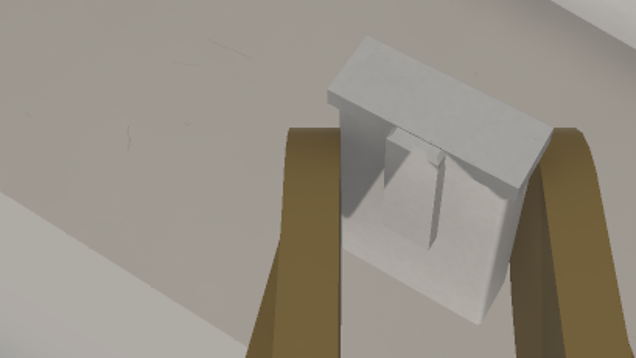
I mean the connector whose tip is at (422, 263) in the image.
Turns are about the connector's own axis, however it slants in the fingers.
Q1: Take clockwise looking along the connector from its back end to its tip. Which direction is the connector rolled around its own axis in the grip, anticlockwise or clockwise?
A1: Clockwise

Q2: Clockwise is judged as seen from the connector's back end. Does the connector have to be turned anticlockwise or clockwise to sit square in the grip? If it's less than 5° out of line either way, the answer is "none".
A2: Anticlockwise
